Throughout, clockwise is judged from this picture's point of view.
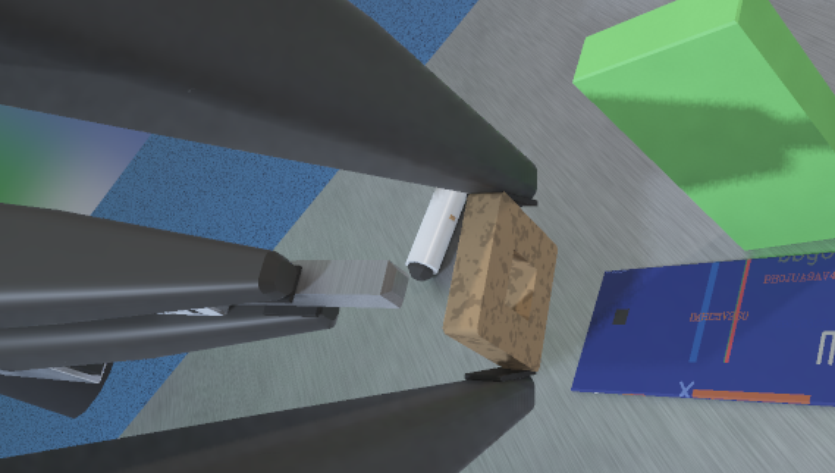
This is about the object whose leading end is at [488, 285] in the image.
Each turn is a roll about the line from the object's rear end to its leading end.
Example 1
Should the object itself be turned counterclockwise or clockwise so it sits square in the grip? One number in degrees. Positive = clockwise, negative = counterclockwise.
-20
